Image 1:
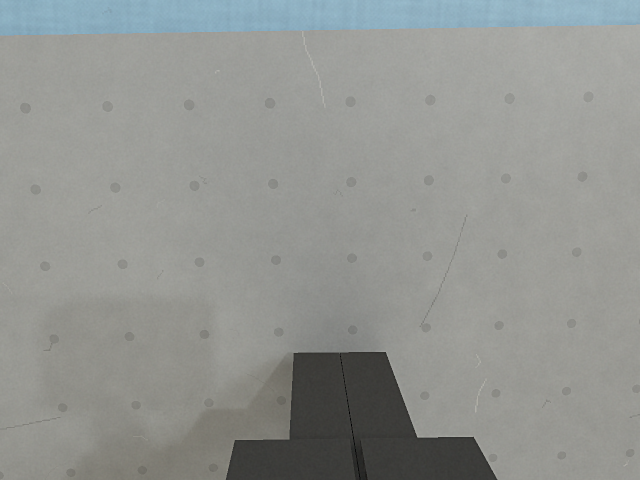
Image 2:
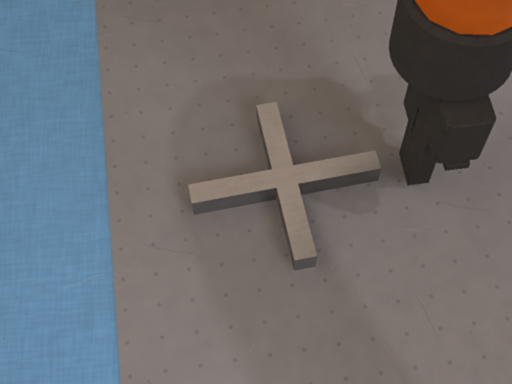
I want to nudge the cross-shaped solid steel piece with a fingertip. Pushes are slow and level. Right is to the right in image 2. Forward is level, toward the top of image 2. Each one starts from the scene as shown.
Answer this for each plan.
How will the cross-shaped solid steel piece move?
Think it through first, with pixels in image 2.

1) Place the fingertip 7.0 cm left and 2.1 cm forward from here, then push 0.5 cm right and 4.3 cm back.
Center of mass: [284, 182]
Path: [315, 146] to [324, 197]
Looking along the push, its line passes 2.7 cm left of the center of mass.
Pushing on the left turns it clockwise.
Answer: It slides, and turns clockwise by about 30° (seen from above).

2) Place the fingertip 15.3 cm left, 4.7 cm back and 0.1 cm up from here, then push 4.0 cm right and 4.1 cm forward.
Center of mass: [284, 182]
Path: [199, 228] to [256, 177]
Looking along the push, its line passes 1.8 cm left of the center of mass.
Pushing on the left turns it clockwise.
Answer: It slides, and turns clockwise by about 30° (seen from above).

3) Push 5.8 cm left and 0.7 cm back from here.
Center of mass: [284, 182]
Path: [413, 169] to [333, 178]
The line of the push goes through the center of mass.
That leaves almost no lever to turn it.
Answer: It slides along with almost no turn.

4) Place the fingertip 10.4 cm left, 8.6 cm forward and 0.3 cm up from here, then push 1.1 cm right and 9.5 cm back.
Center of mass: [284, 182]
Path: [268, 73] to [284, 178]
The line of the push goes through the center of mass.
That leaves almost no lever to turn it.
Answer: It slides along with almost no turn.

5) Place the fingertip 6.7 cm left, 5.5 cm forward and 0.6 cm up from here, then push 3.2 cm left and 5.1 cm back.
Center of mass: [284, 182]
Path: [318, 103] to [276, 161]
Looking along the push, its line passes 1.3 cm right of the center of mass.
Pushing on the right turns it counterclockwise.
Answer: It slides, and turns counterclockwise by about 15° (seen from above).

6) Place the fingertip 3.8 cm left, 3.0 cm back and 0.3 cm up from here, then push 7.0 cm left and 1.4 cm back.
Center of mass: [284, 182]
Path: [364, 204] to [264, 222]
Looking along the push, its line passes 2.9 cm left of the center of mass.
Pushing on the left turns it clockwise.
Answer: It slides, and turns clockwise by about 25° (seen from above).
